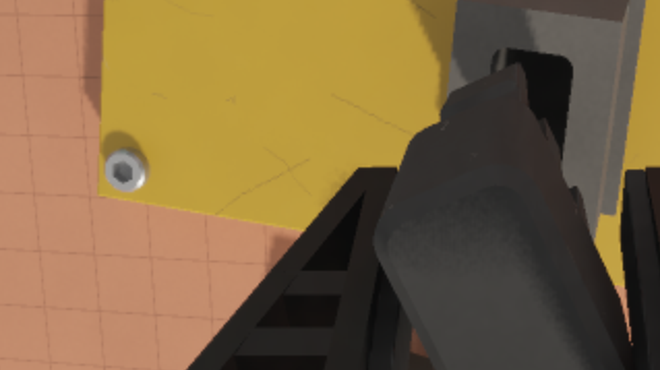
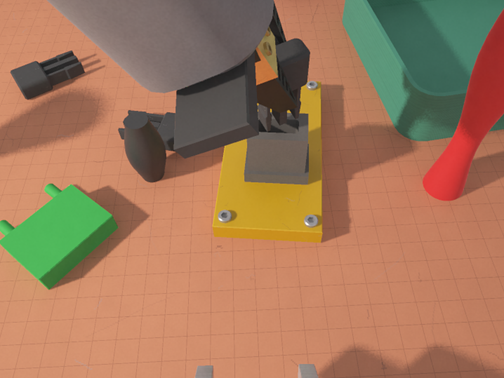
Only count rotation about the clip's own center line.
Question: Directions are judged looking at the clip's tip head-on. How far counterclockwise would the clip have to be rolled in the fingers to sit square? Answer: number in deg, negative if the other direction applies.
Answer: 24
